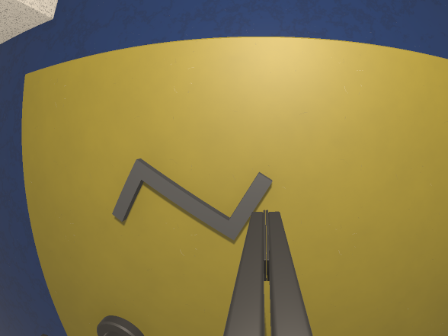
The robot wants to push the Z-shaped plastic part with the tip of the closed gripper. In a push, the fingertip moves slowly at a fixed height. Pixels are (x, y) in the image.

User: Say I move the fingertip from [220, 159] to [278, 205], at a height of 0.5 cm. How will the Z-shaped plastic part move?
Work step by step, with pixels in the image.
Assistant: In the image, it goes mostly right.
The center of mass is at [184, 199].
The push's line passes above the center of mass.
Pushing right, above the center of mass, turns it clockwise.
Answer: It slides, and turns clockwise by about 15° (seen from above).
